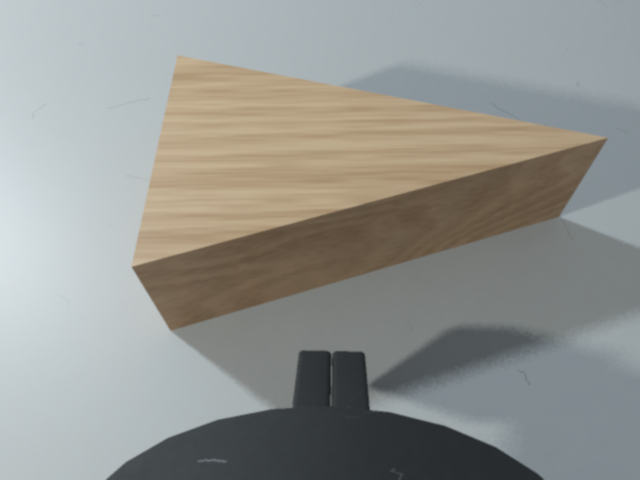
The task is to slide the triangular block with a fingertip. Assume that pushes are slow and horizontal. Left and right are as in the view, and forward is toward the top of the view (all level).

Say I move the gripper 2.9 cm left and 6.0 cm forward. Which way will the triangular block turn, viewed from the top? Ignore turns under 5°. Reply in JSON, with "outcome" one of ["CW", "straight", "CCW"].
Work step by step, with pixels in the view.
The push goes from (331, 375) to (233, 180).
In the view, it goes mostly up.
The center of mass is at (309, 185). Projected to the push's height, it's at (309, 193).
The push's line passes left of the center of mass.
Pushing up, left of the center of mass, turns it clockwise.
Answer: {"outcome": "CW"}

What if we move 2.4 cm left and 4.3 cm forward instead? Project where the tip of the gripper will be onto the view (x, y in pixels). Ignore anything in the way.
(244, 225)

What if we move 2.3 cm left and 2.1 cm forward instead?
(241, 297)

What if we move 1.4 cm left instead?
(272, 375)

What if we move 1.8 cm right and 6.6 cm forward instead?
(386, 163)

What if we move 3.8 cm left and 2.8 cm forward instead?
(187, 272)
